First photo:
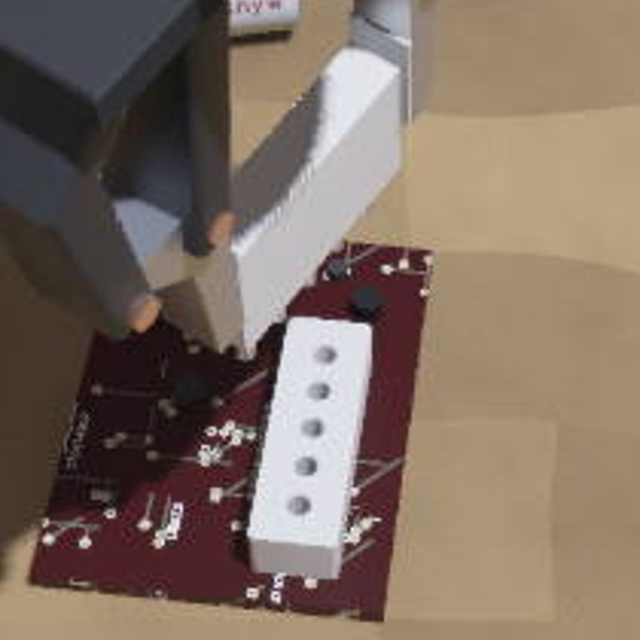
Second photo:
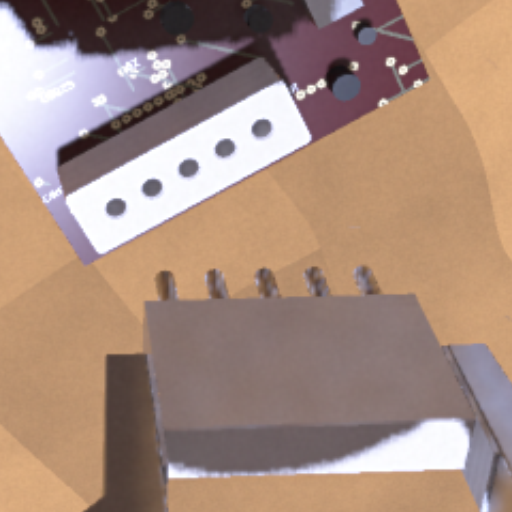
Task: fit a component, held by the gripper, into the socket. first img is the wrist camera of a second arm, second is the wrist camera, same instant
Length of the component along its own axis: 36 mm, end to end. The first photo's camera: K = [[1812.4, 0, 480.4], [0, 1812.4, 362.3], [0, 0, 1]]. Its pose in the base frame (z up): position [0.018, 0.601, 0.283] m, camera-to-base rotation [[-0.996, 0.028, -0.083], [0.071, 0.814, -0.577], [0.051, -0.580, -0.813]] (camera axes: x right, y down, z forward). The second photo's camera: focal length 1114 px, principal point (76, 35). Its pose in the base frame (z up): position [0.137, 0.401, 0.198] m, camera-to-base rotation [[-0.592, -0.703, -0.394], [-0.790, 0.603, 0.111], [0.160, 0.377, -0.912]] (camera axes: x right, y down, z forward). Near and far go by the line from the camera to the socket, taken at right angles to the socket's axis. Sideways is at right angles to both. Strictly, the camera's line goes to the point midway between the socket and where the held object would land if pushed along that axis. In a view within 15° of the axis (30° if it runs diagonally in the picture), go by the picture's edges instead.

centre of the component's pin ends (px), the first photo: (305, 278)
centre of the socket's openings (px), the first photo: (312, 426)
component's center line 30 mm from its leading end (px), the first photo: (296, 173)
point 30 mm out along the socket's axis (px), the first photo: (307, 325)
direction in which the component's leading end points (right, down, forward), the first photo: [-0.04, 0.47, 0.88]
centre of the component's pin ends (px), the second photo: (263, 275)
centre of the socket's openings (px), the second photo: (189, 169)
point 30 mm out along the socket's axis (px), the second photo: (234, 255)
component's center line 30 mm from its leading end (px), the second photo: (306, 414)
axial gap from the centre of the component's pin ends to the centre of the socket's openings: 38.7 mm
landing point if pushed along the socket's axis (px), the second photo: (200, 160)
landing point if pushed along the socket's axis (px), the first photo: (311, 413)
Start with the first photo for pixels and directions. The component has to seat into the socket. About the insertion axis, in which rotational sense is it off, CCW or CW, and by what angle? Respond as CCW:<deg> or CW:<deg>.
CW:27
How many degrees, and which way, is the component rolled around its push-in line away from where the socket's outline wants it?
27° clockwise.
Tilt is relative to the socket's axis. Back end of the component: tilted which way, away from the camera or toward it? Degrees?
Toward the camera, 7°
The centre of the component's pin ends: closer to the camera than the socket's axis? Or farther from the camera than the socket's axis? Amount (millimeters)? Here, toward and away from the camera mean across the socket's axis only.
farther, 2.8 mm
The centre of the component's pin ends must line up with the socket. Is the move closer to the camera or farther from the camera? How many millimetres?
closer, 2.8 mm
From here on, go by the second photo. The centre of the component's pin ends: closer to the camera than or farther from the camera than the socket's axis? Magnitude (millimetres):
closer, 0.5 mm
